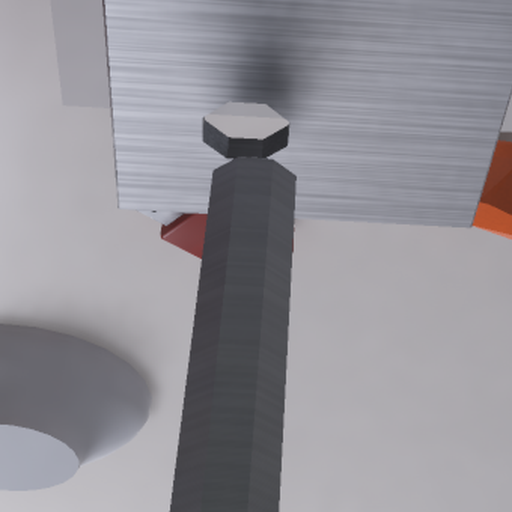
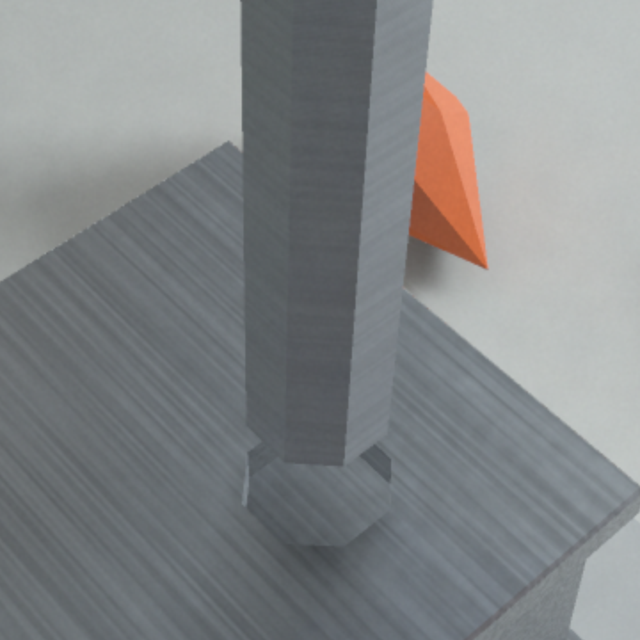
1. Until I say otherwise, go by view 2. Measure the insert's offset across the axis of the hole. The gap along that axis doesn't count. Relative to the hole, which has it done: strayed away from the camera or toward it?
away
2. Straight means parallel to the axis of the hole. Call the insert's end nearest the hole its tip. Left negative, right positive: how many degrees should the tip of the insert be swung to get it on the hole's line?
2°
